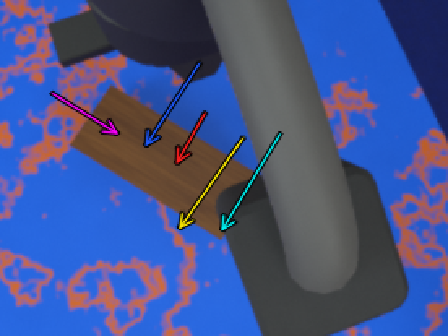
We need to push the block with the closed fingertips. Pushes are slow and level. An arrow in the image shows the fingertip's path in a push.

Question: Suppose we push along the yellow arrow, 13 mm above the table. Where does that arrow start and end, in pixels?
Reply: From [242, 138] to [180, 227]

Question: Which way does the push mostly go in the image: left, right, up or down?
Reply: down

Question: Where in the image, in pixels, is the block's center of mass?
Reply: [166, 163]

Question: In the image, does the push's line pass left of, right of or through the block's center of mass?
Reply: Right of it

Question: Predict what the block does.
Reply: It slides, and turns clockwise by about 50° (seen from above).
